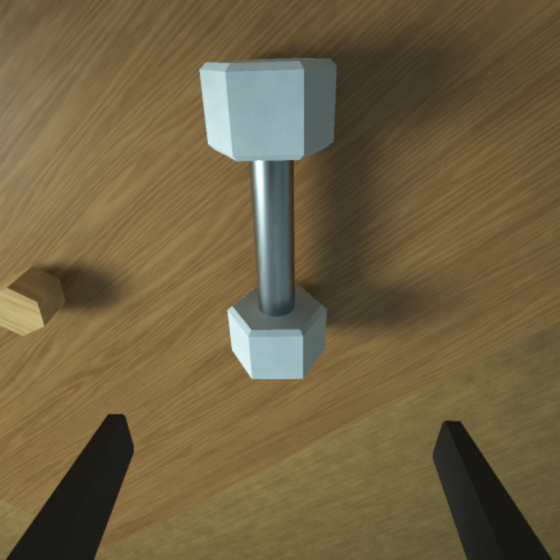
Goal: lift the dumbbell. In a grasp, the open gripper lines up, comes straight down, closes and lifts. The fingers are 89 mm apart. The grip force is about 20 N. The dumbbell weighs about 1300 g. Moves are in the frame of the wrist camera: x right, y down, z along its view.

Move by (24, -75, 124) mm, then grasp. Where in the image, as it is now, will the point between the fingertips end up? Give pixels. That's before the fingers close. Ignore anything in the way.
(320, 230)

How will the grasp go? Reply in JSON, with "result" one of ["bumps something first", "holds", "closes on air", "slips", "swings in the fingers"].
{"result": "holds"}

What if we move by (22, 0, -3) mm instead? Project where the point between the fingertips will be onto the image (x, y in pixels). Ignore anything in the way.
(361, 438)

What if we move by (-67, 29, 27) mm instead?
(95, 484)

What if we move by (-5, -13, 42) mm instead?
(270, 360)

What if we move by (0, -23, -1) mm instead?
(282, 354)
